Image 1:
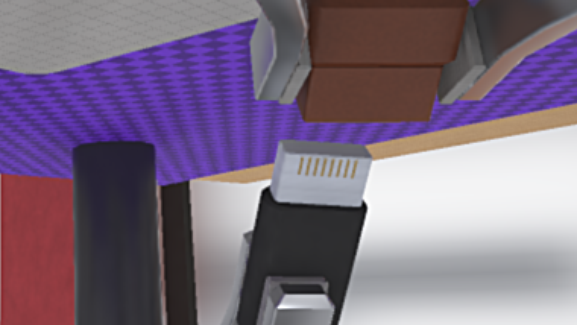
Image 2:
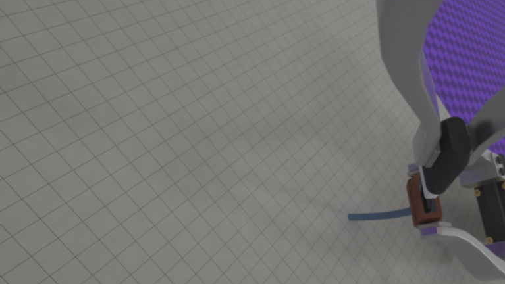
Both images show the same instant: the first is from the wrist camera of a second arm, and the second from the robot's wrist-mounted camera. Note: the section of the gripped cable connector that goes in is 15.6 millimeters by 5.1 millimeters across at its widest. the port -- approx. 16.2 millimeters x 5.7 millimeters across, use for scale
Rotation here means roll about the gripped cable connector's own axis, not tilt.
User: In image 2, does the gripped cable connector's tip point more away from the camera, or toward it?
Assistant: away

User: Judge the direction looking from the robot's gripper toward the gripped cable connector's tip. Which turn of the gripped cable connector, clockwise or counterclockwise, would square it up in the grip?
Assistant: clockwise

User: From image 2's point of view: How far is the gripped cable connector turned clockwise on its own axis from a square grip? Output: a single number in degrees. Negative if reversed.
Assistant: -3

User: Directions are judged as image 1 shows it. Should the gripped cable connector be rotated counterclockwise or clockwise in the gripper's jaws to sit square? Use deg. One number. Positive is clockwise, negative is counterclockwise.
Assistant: -3
